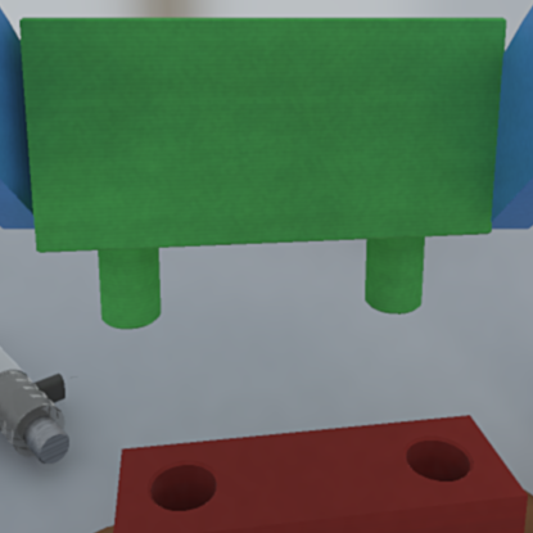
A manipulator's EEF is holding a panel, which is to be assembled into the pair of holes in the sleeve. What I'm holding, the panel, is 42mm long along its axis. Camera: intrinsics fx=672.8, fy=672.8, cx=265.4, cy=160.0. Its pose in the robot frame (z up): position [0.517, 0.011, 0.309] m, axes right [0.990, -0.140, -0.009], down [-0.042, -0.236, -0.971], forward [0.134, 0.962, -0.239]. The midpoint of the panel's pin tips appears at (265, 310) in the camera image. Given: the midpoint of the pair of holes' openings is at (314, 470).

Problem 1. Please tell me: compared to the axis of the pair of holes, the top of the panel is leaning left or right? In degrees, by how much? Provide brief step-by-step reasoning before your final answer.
Bottom at (265, 310)
30 mm back along its center line: (265, 108)
If it were straight, that would be at (263, 109)
The difference has a component of 1.6 px right
At about 7.26 px/mm, that's 1.6 / 7.26 = 0.2 mm
Its top leans asin(0.2 / 30) = 0° that way
Answer: 0°
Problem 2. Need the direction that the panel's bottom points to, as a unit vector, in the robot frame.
[-0.01, -0.03, -1.00]
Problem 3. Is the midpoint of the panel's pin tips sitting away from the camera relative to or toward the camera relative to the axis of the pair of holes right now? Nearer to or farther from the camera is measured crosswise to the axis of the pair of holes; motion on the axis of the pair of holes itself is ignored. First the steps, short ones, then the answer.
Bottom at (265, 310), pair of holes at (314, 470)
Gap along the axis ≈ 24.0 mm
Pushed straight in, it lands at (266, 452)
Its miss has a component of 17.9 px away from the camera
Scale that way ≈ 4.4 px/mm
Offset = 17.9 / 4.4 = 4.1 mm
Answer: Away
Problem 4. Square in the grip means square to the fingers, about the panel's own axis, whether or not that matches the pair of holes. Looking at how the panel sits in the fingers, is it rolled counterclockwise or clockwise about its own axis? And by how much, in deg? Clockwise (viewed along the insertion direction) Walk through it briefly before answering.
Across its bottom, its midline runs from (102, 319) to (418, 302)
Square in the fingers, that would run from (106, 310) to (424, 310)
So it's rolled about 7° counterclockwise
Answer: Counterclockwise, 7°
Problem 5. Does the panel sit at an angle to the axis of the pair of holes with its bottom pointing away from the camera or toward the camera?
Toward
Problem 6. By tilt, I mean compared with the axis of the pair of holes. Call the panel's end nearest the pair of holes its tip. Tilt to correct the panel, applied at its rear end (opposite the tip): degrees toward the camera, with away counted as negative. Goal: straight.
2°
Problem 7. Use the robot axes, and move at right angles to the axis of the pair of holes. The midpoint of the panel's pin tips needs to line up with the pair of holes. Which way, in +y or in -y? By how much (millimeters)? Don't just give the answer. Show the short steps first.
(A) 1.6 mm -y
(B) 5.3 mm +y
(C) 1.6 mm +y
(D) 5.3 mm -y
Move right ≈ 7.3 mm, along [0.98, -0.17, 0.00]
Move away from the camera ≈ -4.1 mm, along [0.17, 0.98, 0.00]
y: 7.3 × -0.17 + -4.1 × 0.98 = -5.3 mm
Answer: D
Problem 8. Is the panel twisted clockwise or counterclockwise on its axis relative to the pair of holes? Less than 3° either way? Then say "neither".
neither
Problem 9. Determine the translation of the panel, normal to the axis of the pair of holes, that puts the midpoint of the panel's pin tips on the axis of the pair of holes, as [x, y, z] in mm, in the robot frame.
[6.4, -5.3, 0.0]
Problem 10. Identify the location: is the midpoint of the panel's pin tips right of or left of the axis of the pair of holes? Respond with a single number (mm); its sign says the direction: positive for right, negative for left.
-7.3
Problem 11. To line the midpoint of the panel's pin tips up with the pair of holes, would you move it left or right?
Right
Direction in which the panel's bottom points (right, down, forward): [0.00, 0.98, 0.21]
